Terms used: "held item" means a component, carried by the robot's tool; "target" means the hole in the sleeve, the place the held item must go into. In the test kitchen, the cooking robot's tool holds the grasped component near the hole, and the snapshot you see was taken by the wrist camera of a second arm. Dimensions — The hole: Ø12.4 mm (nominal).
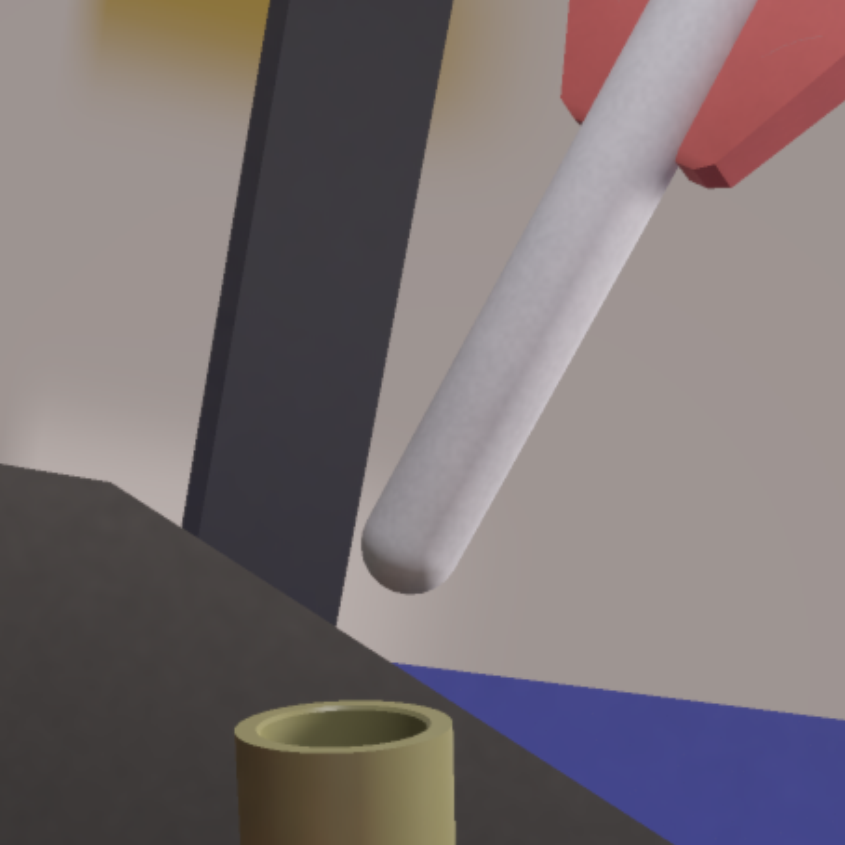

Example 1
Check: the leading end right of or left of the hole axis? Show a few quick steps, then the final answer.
Leading end at [387, 587], hole at [343, 725]
Gap along the axis ≈ 6.0 mm
Pushed straight in, it lands at [389, 650]
Its miss has a component of 46.9 px right
Scale that way ≈ 11.84 px/mm
Offset = 46.9 / 11.84 = 4.0 mm
Final answer: Right
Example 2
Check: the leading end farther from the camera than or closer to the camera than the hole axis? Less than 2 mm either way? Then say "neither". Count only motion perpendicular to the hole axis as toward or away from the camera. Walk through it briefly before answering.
Leading end at [387, 587], hole at [343, 725]
Gap along the axis ≈ 6.0 mm
Pushed straight in, it lands at [389, 650]
Its miss has a component of 72.4 px farther from the camera
Scale that way ≈ 2.48 px/mm
Offset = 72.4 / 2.48 = 29.2 mm
Final answer: Farther
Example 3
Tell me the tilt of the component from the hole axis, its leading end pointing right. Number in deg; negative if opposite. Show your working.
Leading end at [387, 587]
50 mm back along its center line: [657, 95]
If it were straight, that would be at [370, 17]
The difference has a component of 285.7 px right
At about 11.36 px/mm, that's 285.7 / 11.36 = 25.1 mm
Its tail end leans asin(25.1 / 50) = 30° that way, so its leading end points left
Final answer: -30
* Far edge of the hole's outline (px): [344, 706]
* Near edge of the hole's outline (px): [343, 746]
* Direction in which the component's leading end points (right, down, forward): [-0.49, 0.86, 0.15]
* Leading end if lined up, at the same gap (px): [341, 646]
